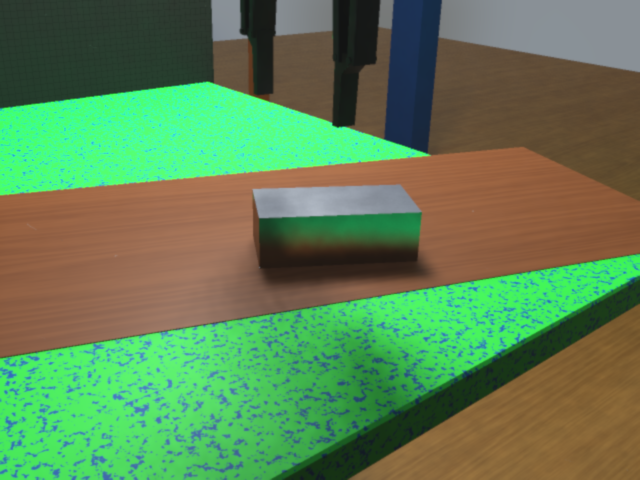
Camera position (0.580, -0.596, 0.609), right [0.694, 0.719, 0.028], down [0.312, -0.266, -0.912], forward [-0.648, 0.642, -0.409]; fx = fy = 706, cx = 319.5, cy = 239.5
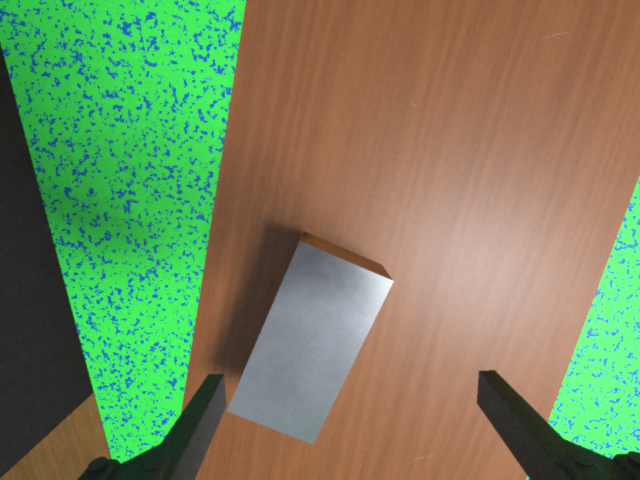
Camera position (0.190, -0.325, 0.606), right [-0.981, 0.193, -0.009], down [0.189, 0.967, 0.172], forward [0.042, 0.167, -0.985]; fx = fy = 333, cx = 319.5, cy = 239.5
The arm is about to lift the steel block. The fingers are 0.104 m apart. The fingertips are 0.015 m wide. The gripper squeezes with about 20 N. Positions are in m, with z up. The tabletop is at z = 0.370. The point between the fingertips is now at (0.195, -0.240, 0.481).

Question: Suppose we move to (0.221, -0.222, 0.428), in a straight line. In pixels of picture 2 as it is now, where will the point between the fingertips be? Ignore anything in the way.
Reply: (304, 367)

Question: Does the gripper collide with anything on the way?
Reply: No

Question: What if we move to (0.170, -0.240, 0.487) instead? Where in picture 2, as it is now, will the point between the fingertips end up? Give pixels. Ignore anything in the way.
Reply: (415, 386)

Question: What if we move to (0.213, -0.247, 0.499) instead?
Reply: (303, 410)

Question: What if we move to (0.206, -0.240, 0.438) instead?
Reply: (324, 343)

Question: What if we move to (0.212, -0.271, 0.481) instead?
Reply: (296, 327)
